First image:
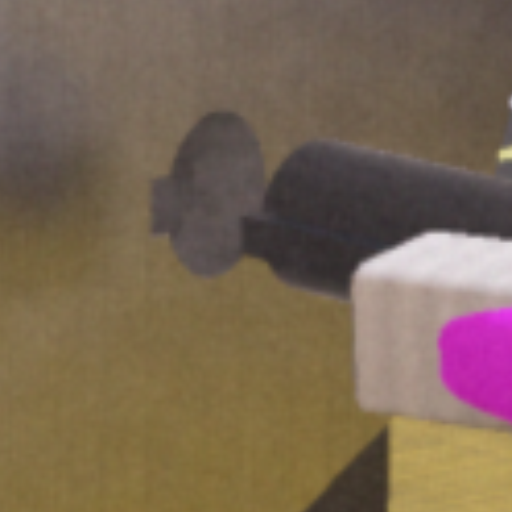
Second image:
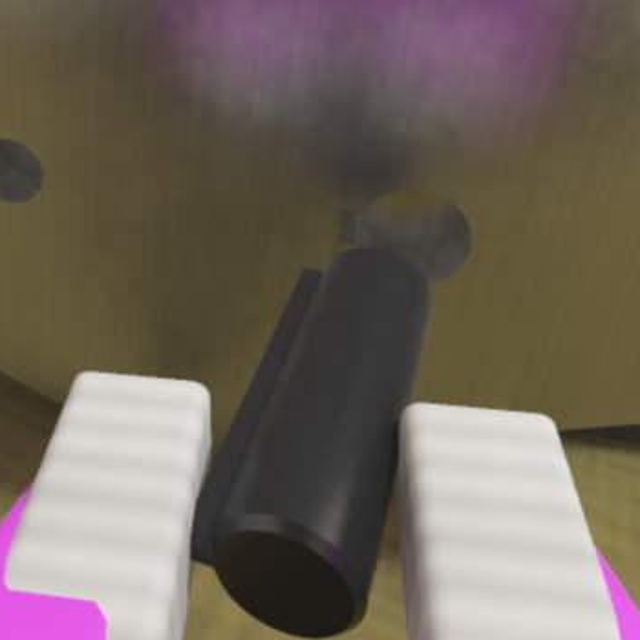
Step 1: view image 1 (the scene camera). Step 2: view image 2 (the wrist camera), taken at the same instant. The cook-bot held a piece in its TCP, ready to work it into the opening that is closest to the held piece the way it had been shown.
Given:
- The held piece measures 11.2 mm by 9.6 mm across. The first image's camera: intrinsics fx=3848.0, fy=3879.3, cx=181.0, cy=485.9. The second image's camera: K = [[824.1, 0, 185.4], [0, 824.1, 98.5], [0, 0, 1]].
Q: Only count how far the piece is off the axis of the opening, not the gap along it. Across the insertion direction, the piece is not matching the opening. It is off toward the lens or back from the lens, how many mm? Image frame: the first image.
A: Toward the lens, 3.6 mm.
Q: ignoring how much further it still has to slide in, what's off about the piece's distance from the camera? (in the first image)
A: it's too close
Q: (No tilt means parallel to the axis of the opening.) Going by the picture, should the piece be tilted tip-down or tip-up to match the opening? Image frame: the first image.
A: tip-down
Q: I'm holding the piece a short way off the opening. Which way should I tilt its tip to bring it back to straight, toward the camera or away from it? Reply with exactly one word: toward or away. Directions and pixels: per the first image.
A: toward
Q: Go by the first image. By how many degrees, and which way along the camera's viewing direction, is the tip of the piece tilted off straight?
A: 10° away from the camera
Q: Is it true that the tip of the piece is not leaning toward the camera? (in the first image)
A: Yes
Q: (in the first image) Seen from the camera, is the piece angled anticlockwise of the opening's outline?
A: Yes
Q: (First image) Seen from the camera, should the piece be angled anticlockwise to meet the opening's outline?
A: No
